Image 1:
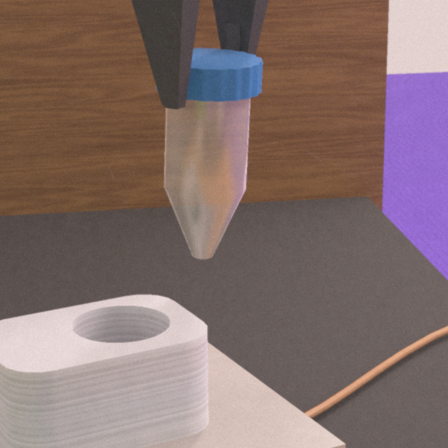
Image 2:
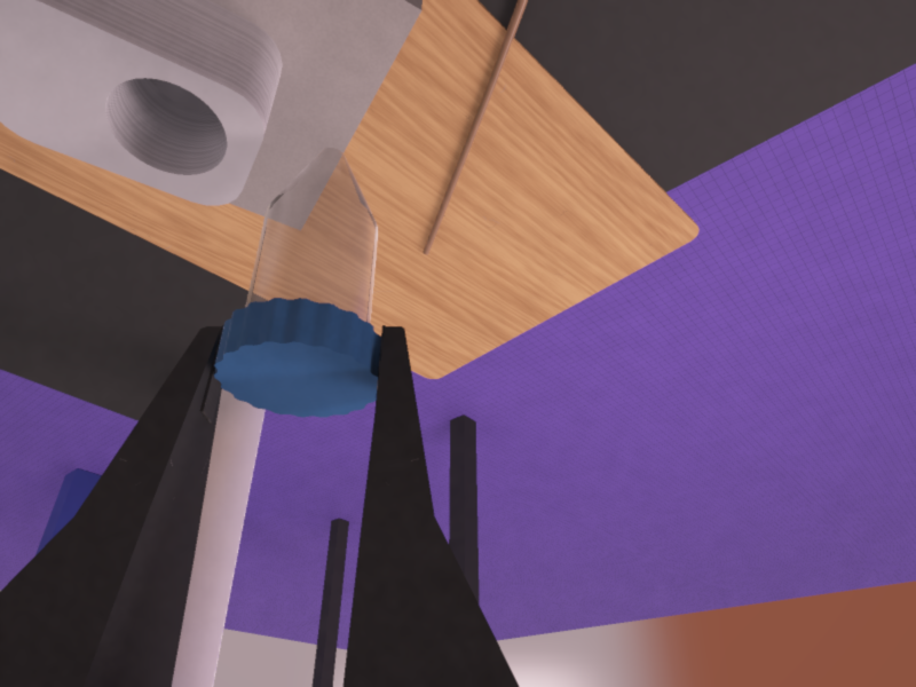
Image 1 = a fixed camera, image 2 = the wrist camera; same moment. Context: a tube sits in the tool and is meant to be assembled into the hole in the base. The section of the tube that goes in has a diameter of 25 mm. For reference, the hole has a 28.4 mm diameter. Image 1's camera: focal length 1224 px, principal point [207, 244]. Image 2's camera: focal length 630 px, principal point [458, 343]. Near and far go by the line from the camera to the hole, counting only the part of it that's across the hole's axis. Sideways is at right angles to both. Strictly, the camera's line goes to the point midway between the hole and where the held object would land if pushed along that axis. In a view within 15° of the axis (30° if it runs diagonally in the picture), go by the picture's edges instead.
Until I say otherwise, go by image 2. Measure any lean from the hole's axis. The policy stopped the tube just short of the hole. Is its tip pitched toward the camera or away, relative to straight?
Its tip is pitched toward the camera.

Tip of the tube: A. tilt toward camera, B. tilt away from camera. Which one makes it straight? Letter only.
B
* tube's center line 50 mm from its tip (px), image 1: [208, 98]
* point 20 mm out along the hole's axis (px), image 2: [144, 184]
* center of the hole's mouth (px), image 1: [120, 323]
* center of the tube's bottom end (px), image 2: [332, 157]
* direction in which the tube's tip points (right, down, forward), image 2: [0.00, -0.85, 0.52]
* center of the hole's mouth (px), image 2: [167, 130]
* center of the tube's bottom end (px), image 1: [202, 255]
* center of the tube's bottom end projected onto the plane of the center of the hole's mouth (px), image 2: [336, 135]
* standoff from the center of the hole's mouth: 8.4 mm
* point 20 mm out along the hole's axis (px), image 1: [118, 257]

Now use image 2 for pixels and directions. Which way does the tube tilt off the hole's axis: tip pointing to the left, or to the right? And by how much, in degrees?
left, 2 deg

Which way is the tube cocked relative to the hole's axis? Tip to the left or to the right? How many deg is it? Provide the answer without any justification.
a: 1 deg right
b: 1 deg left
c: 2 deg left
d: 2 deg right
c
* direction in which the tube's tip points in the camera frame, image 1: [-0.04, 0.94, 0.34]
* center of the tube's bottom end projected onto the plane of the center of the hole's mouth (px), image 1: [202, 280]
